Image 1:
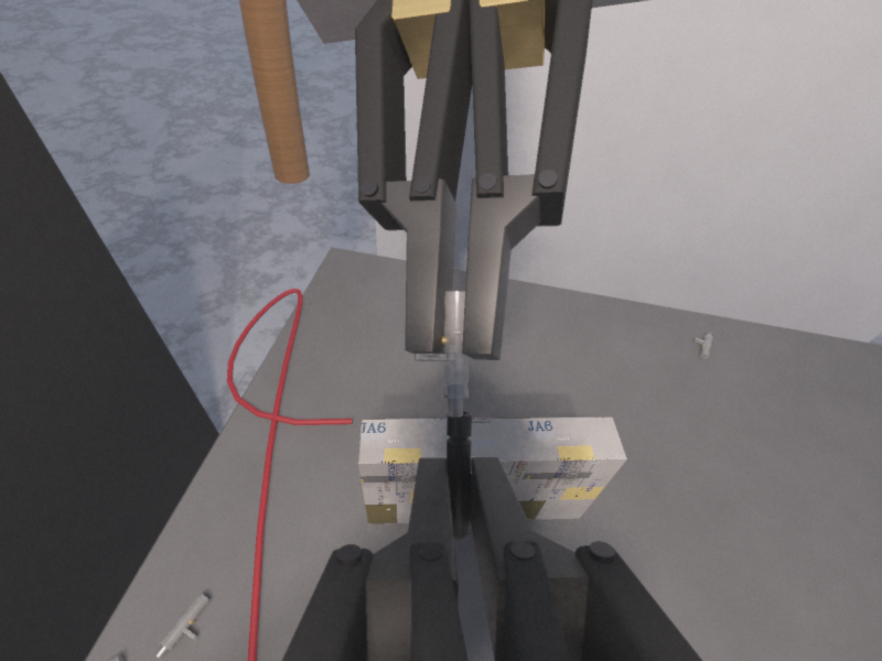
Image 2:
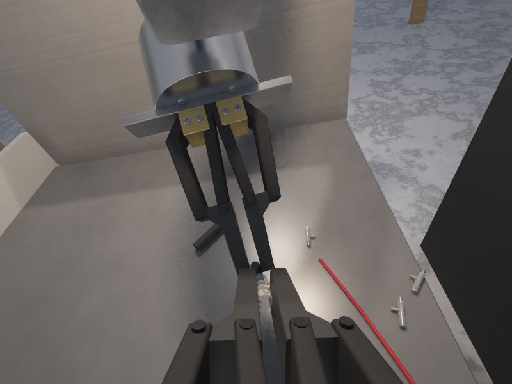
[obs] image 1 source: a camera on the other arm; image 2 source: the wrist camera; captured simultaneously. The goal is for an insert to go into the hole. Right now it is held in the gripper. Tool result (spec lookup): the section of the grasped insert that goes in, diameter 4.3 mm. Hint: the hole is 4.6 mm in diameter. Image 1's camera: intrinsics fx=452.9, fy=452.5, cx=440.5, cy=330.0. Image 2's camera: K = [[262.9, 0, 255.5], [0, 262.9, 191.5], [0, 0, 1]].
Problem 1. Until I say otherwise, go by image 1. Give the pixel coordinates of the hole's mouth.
[459, 412]
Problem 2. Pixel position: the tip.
[455, 415]
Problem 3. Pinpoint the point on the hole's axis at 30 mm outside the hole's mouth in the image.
[461, 307]
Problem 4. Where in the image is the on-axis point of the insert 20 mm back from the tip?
[456, 343]
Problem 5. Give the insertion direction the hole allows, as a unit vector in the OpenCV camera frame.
[-0.02, 1.00, 0.04]
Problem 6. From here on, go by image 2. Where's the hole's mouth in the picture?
[258, 283]
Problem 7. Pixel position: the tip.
[259, 276]
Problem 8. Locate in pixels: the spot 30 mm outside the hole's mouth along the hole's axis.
[263, 307]
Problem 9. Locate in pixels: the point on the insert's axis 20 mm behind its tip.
[262, 290]
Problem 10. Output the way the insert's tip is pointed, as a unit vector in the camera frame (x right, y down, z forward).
[-0.05, 0.00, 1.00]
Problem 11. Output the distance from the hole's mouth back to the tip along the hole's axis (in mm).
0.2
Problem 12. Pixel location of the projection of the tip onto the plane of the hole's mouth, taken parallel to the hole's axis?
[259, 276]
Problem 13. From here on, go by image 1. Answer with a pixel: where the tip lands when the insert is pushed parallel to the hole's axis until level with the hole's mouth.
[455, 415]
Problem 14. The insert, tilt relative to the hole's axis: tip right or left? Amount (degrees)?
0°
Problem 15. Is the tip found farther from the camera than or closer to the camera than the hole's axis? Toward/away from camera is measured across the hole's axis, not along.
closer
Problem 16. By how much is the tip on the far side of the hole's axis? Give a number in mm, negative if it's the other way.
-3.7
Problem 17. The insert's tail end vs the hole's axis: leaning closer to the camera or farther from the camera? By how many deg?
0°
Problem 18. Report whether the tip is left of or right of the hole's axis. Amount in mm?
1.2 mm left
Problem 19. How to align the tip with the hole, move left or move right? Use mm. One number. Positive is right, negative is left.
1.2
